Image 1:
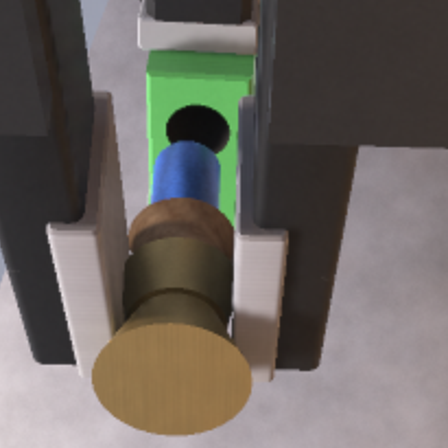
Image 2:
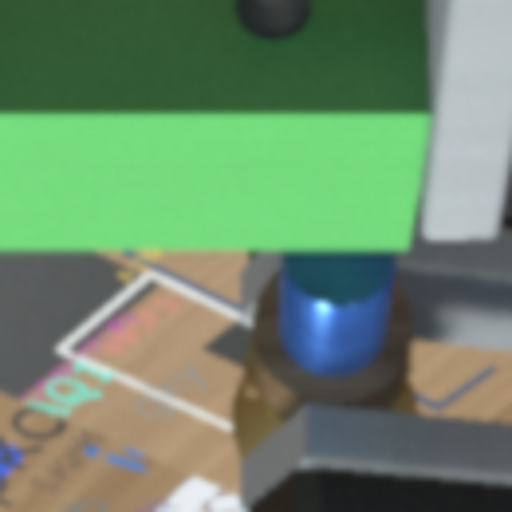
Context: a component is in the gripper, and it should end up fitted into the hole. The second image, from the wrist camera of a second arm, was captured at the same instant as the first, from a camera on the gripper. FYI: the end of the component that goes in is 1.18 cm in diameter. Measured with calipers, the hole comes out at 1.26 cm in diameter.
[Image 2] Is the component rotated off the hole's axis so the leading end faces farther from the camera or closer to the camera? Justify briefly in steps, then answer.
Leading end at [339, 255]
30 mm back along its center line: [330, 355]
If it were straight, that would be at [326, 364]
The difference has a component of 10.0 px farther from the camera
At about 8.23 px/mm, that's 10.0 / 8.23 = 1.2 mm
Its rear end leans asin(1.2 / 30) = 2° that way, so its leading end points closer to the camera
=> Closer

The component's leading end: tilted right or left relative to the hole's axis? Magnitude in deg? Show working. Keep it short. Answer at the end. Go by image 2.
Leading end at [339, 255]
30 mm back along its center line: [330, 355]
If it were straight, that would be at [326, 364]
The difference has a component of 3.4 px right
At about 8.79 px/mm, that's 3.4 / 8.79 = 0.4 mm
Its rear end leans asin(0.4 / 30) = 1° that way, so its leading end points left
=> 1° left

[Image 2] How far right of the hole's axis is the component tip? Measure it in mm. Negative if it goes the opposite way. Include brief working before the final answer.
Leading end at [339, 255], hole at [267, 155]
Gap along the axis ≈ 21.9 mm
Pushed straight in, it lands at [350, 156]
Its miss has a component of 82.6 px right
Scale that way ≈ 10.8 px/mm
Offset = 82.6 / 10.8 = 7.6 mm
=> 7.6
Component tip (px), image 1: [187, 167]
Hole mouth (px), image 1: [197, 131]
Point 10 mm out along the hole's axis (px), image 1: [193, 162]
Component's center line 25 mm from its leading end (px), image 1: [181, 258]
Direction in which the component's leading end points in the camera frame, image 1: [-0.01, -0.67, 0.74]
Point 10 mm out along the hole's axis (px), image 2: [265, 202]
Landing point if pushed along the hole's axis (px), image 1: [197, 98]

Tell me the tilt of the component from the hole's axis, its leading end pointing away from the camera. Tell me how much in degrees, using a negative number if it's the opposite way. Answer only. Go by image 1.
1
